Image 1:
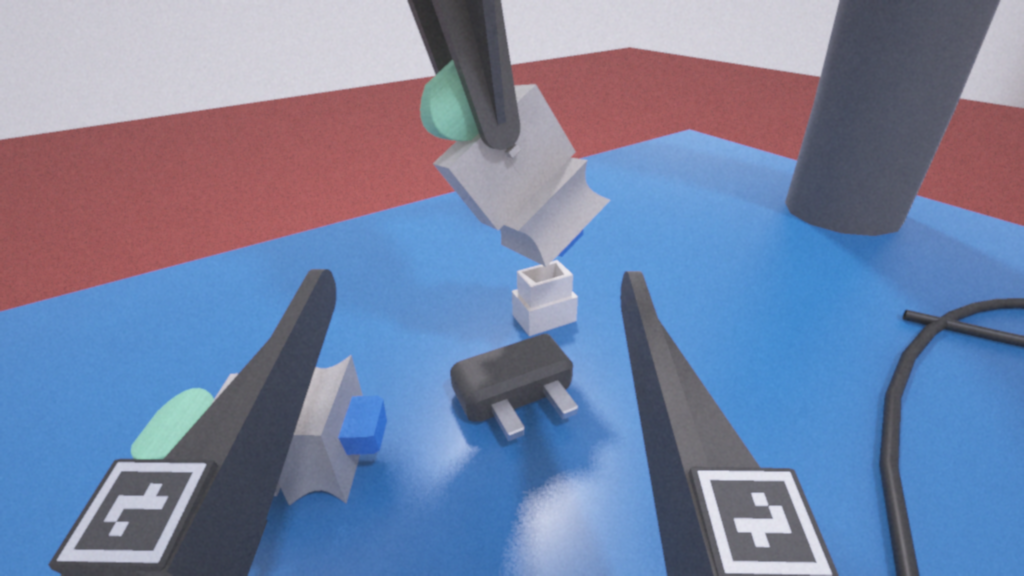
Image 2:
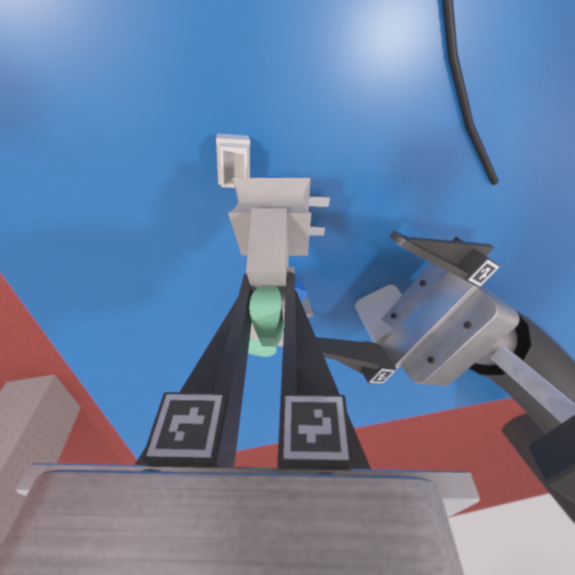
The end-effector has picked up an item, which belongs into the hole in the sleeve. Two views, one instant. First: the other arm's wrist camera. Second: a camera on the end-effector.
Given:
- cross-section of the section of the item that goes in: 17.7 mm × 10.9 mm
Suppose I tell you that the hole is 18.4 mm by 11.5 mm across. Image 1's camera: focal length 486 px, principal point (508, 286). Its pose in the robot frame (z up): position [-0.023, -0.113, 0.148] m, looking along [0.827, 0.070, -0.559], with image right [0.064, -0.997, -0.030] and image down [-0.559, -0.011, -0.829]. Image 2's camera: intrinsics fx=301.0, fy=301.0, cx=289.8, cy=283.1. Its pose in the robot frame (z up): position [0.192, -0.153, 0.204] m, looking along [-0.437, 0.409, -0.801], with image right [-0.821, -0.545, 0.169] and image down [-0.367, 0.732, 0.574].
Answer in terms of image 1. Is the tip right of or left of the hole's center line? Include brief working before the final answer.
Tip at (565, 242), hole at (544, 272)
Gap along the axis ≈ 25.6 mm
Pushed straight in, it lands at (563, 294)
Its miss has a component of 19.5 px right
Scale that way ≈ 2.24 px/mm
Offset = 19.5 / 2.24 = 8.7 mm
Answer: right
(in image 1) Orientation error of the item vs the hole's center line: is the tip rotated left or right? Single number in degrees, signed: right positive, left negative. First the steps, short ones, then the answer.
Tip at (565, 242)
50 mm back along its center line: (497, 144)
If it were straight, that would be at (570, 116)
The difference has a component of 72.5 px left
At about 2.89 px/mm, that's 72.5 / 2.89 = 25.1 mm
Its rear end leans asin(25.1 / 50) = 30° that way, so its tip points right
Answer: 30
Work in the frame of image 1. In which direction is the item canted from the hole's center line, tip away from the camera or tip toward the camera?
away
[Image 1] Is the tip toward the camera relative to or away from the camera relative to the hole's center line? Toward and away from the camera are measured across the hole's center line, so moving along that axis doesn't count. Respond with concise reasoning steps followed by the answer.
Image 1: tip at (565, 242), hole at (544, 272)
Image 2: tip at (274, 186), hole at (234, 168)
Let g be the gap along the axis, d the offset away from image 1's camera, and s the offset to the right in image 1
s ≈ 8.7 mm
In image 1 it looks 12.0 mm out along the axis: 0.84 g + 0.54 d - 0.01 s = 12.0
In image 2 it looks 19.6 mm across the axis (right is positive): -0.84 d + 0.55 s = 19.6
Solving: g = 25.7 mm, d = -17.6 mm
Answer: toward
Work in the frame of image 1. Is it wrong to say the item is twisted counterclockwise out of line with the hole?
No
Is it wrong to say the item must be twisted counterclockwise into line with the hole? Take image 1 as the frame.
Yes
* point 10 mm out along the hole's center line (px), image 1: (544, 253)
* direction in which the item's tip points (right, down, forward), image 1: [0.54, 0.63, 0.56]
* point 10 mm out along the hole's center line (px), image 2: (234, 173)
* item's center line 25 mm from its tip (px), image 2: (272, 227)
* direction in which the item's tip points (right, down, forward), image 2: [0.01, -0.91, 0.41]
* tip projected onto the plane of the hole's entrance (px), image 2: (268, 172)
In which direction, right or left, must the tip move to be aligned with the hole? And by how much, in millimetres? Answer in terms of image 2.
18.7 mm left
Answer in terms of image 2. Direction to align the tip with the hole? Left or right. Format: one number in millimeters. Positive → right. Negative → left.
-18.7
